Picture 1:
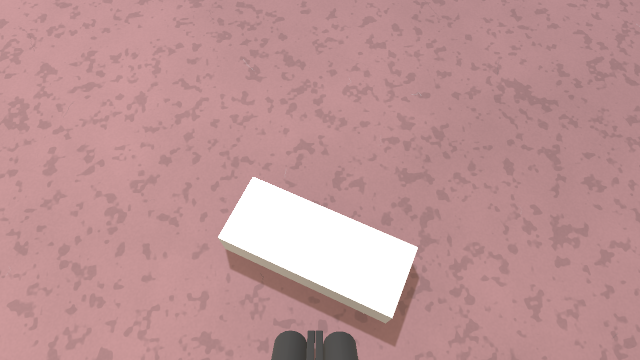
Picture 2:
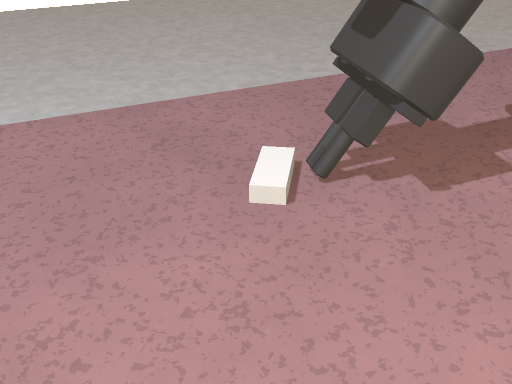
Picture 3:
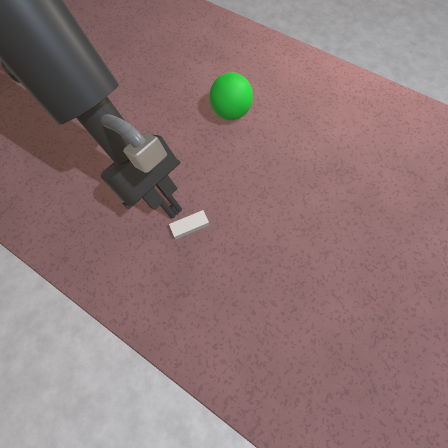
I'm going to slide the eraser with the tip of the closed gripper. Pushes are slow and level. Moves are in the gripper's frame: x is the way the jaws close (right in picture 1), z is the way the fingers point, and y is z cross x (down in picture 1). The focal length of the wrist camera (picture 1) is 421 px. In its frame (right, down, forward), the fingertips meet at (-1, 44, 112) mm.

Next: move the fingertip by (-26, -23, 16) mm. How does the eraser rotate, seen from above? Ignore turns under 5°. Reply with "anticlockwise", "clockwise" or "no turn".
clockwise
